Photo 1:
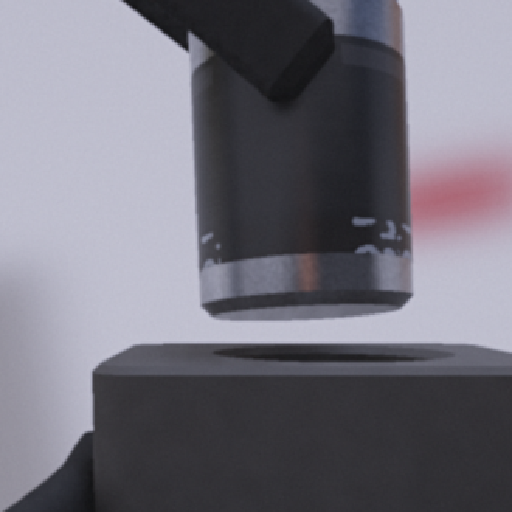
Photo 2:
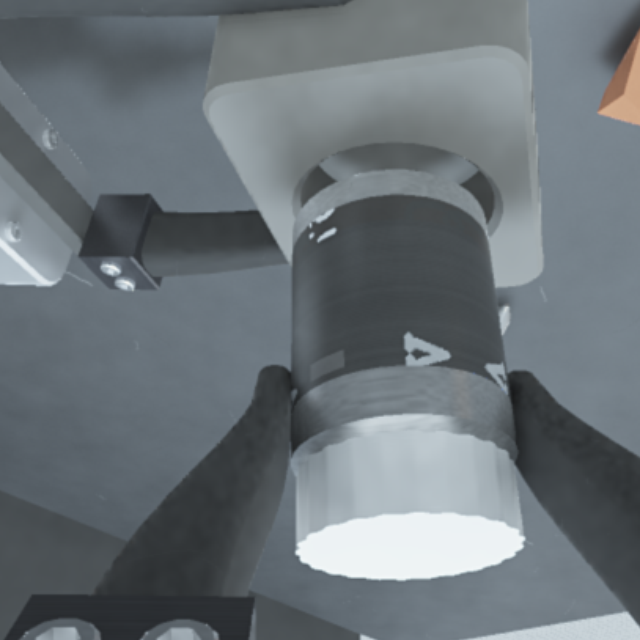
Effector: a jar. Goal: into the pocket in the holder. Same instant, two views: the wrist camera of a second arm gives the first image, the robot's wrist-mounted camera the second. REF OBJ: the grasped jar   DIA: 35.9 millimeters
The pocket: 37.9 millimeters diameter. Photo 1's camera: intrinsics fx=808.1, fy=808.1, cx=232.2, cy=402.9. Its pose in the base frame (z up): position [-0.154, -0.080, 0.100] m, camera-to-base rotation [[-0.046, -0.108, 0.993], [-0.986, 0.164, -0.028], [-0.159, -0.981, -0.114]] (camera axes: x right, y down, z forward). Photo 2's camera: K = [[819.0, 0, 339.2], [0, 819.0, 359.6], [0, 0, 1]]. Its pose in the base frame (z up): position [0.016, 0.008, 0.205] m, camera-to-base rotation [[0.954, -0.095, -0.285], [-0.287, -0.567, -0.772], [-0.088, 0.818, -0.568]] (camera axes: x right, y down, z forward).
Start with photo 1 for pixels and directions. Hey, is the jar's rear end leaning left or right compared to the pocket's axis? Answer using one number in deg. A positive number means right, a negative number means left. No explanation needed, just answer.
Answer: -3

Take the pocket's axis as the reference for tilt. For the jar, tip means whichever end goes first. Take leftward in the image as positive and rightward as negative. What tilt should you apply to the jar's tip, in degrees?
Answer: 3°

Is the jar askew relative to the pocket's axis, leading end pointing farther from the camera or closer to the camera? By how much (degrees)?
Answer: closer, 6 degrees

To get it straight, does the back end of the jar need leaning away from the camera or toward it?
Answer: Toward the camera

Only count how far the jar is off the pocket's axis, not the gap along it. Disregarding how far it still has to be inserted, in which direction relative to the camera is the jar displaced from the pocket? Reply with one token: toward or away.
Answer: toward

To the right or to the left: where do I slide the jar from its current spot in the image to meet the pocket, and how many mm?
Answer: To the right, 4.4 mm
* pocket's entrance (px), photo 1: (331, 352)
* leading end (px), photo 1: (306, 313)
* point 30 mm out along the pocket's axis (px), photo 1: (334, 172)
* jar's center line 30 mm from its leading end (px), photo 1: (299, 135)
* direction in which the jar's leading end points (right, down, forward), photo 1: [0.04, 1.00, 0.03]
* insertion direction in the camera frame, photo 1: [0.00, 0.99, 0.13]
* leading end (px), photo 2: (388, 228)
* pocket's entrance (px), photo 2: (396, 212)
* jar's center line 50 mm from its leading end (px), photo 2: (404, 479)
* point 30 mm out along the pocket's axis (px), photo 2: (390, 350)
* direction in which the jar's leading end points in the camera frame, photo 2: [-0.02, -0.87, 0.49]
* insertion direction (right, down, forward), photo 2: [0.07, -0.90, 0.43]
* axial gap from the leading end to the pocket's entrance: 6.6 mm
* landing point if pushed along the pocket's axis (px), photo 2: (389, 199)
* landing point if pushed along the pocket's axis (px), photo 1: (305, 352)

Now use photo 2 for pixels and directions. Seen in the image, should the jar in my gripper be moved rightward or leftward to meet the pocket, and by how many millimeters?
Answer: Rightward, 1.4 mm
